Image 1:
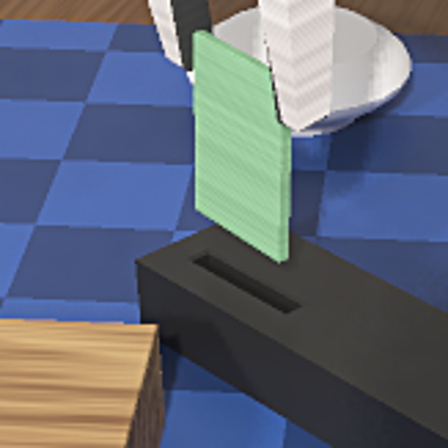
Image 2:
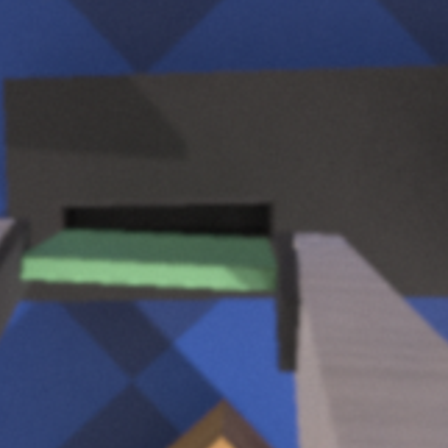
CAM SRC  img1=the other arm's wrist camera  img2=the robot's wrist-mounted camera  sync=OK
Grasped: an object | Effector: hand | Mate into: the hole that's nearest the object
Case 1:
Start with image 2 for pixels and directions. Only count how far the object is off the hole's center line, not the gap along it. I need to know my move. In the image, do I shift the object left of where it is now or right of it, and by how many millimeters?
Left of it, 0.8 mm

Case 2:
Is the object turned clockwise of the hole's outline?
Yes.

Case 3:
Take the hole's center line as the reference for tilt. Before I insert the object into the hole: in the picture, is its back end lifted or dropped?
Lifted

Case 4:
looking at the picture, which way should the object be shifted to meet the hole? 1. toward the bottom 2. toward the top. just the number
2
